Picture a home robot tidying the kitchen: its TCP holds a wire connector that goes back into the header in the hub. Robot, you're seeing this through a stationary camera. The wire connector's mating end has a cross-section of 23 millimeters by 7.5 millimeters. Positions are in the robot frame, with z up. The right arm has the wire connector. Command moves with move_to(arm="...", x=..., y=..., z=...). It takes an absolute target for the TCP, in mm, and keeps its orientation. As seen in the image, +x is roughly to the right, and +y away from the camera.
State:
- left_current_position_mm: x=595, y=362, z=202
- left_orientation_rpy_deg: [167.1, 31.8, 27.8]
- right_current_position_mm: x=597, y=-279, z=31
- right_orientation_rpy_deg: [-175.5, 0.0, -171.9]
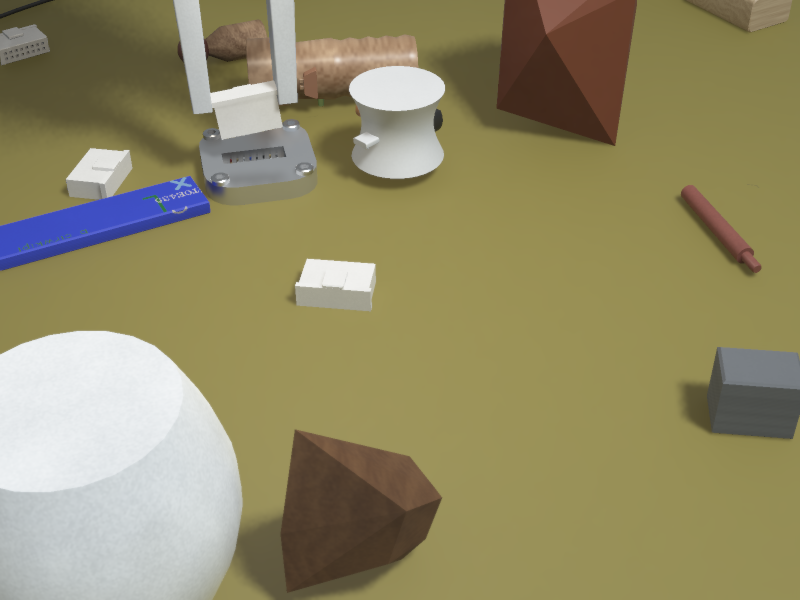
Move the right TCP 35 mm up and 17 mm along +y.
move_to(arm="right", x=597, y=-262, z=66)
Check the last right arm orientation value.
[-175.5, 0.0, -171.9]
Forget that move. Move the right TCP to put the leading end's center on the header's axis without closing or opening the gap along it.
move_to(arm="right", x=597, y=-279, z=31)
